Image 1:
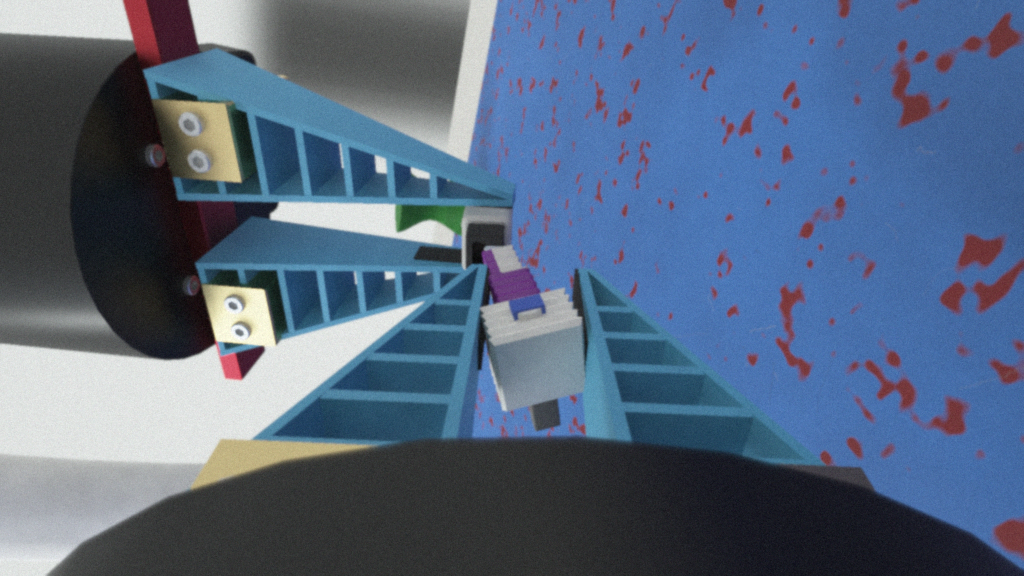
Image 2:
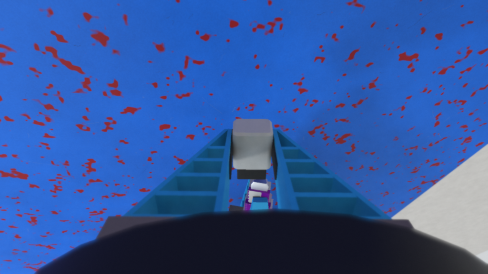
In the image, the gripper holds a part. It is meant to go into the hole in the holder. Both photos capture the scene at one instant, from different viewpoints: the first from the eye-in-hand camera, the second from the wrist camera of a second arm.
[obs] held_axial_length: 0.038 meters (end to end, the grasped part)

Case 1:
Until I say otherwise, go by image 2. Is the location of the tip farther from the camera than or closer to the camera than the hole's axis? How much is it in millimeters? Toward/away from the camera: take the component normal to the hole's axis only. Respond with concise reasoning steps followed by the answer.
Image 2: tip at (260, 179), hole at (251, 173)
Image 1: tip at (495, 256), hole at (484, 259)
Let g be the gap along the axis, d the offset away from image 2's camera, and s the offset to the right in image 2
s ≈ 4.1 mm
In image 2 it looks 2.8 mm out along the axis: 0.74 g - 0.67 d + 0.02 s = 2.8
In image 1 it looks 2.3 mm across the axis (right is positive): 0.98 d - 0.17 s = 2.3
Solving: g = 6.4 mm, d = 3.1 mm
Answer: Farther, 3.1 mm
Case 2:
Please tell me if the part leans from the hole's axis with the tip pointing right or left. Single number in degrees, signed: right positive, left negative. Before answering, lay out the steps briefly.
Tip at (260, 179)
10 mm back along its center line: (259, 191)
If it were straight, that would be at (259, 195)
The difference has a component of 0.4 px left
At about 2.14 px/mm, that's 0.4 / 2.14 = 0.2 mm
Its back end leans asin(0.2 / 10) = 1° that way, so its tip points right
Answer: 1
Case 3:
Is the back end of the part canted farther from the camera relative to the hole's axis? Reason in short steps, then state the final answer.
Tip at (260, 179)
10 mm back along its center line: (259, 191)
If it were straight, that would be at (259, 195)
The difference has a component of 3.8 px farther from the camera
At about 1.56 px/mm, that's 3.8 / 1.56 = 2.4 mm
Its back end leans asin(2.4 / 10) = 14° that way, so its tip points closer to the camera
Answer: Yes
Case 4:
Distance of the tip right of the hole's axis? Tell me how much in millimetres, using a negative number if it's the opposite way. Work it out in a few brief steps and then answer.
Tip at (260, 179), hole at (251, 173)
Gap along the axis ≈ 6.5 mm
Pushed straight in, it lands at (261, 168)
Its miss has a component of 9.6 px right
Scale that way ≈ 2.34 px/mm
Offset = 9.6 / 2.34 = 4.1 mm
Answer: 4.1
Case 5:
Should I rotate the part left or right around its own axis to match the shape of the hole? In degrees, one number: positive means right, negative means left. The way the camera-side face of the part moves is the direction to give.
10
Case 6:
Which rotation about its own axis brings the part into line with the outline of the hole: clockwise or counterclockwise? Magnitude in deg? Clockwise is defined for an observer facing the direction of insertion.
Clockwise, 10°
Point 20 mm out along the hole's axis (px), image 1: (477, 307)
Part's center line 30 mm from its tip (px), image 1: (530, 339)
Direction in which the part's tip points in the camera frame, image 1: [-0.21, -0.51, 0.84]
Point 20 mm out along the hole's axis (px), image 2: (250, 205)
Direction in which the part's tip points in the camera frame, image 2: [0.01, -0.66, -0.75]
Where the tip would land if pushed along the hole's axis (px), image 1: (497, 243)
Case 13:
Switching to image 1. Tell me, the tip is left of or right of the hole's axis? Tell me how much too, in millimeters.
Right, 2.4 mm
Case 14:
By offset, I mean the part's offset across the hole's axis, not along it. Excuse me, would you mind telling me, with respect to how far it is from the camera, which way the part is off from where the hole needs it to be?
Too near the camera
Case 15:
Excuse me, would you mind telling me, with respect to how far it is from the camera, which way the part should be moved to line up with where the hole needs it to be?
Farther from the camera
